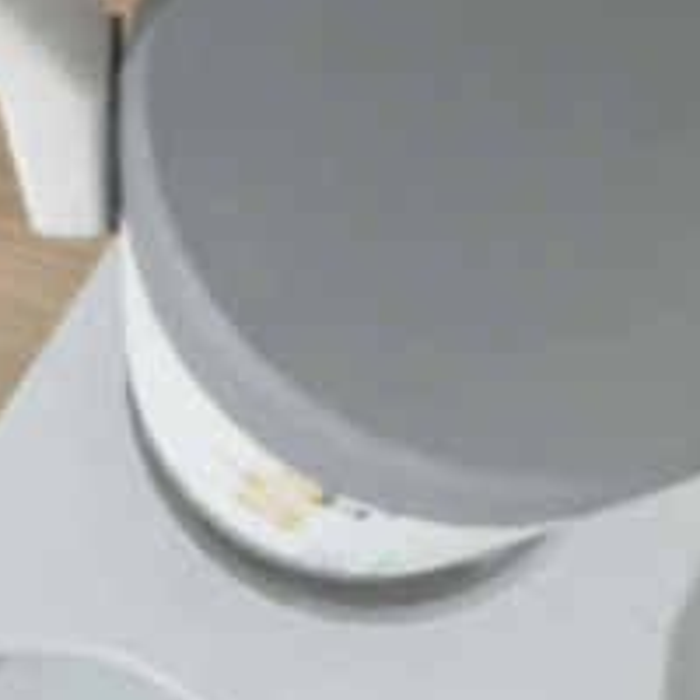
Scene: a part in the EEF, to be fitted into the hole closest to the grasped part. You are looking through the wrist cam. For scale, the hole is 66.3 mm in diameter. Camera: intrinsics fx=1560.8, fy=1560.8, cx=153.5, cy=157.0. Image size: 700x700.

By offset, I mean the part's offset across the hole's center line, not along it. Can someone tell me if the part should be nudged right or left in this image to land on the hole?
It should be nudged right.
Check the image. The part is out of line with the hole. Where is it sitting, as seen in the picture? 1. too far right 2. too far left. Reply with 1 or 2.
2
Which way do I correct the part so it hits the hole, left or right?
right
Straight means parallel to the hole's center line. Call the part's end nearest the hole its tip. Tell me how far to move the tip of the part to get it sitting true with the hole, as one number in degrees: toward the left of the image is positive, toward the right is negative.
-4°
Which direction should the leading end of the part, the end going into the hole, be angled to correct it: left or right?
right
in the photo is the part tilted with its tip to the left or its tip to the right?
left
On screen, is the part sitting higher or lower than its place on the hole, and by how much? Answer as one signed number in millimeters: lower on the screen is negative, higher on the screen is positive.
+2.3 mm
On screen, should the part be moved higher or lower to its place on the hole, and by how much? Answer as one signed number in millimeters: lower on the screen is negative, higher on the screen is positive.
-2.3 mm
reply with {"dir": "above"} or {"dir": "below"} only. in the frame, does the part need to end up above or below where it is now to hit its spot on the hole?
{"dir": "below"}
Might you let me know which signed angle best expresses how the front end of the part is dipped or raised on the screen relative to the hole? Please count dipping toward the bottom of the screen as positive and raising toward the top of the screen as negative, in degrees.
+8°
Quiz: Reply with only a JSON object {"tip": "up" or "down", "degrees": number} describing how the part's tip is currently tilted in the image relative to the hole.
{"tip": "down", "degrees": 8}
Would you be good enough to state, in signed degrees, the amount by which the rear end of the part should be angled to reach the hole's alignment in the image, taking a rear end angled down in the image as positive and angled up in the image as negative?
+8°
